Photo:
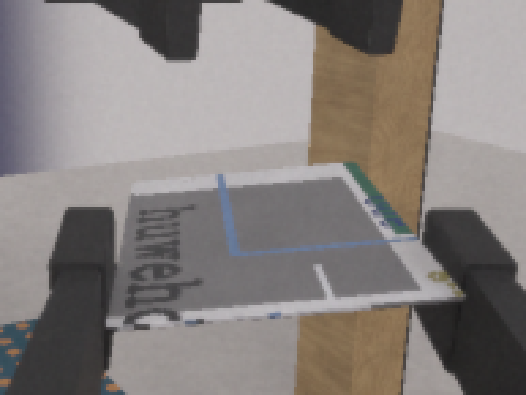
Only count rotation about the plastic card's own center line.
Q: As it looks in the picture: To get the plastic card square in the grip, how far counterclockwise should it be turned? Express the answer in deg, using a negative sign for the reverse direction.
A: -5.6
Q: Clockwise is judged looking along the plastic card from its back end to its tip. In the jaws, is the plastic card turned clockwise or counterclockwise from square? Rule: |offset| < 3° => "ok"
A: Counterclockwise
